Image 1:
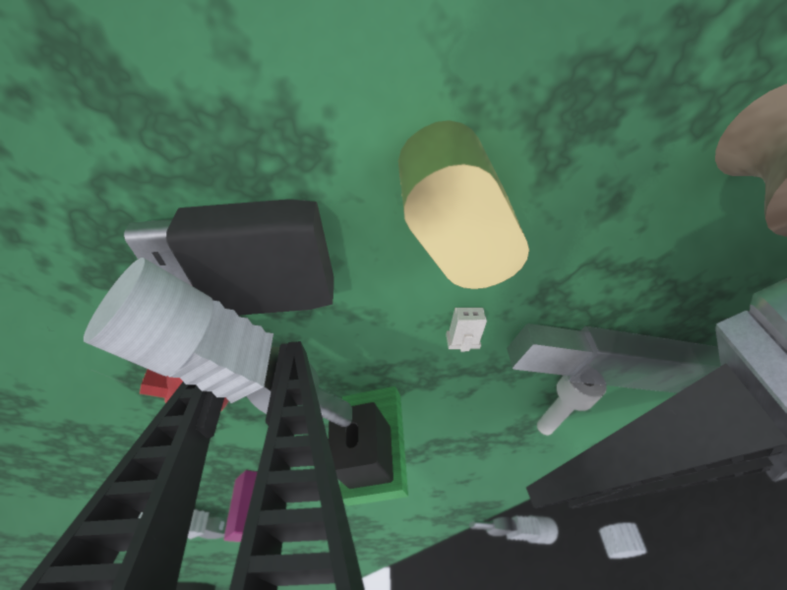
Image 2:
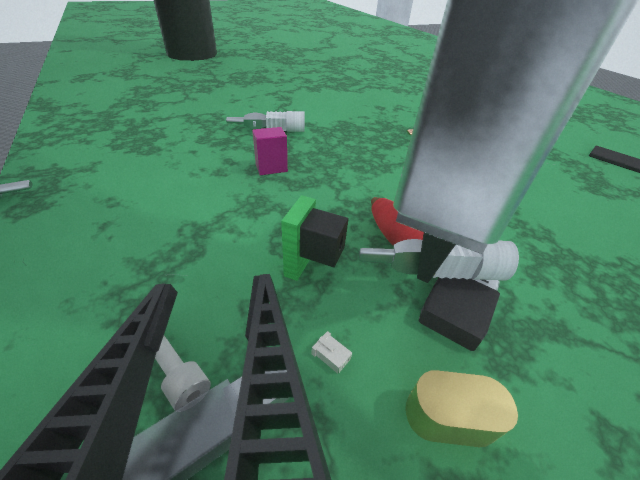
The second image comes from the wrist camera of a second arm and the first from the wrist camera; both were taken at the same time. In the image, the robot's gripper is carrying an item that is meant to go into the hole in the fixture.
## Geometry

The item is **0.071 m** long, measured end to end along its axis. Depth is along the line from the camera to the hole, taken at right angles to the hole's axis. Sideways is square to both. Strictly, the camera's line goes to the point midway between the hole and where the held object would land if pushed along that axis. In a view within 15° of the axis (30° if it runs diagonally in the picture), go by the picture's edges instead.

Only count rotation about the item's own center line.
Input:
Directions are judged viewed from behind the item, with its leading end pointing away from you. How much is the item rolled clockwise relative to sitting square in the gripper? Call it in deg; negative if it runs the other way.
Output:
-2
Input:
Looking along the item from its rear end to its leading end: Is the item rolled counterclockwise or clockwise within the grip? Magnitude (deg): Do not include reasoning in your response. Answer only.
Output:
2° counterclockwise
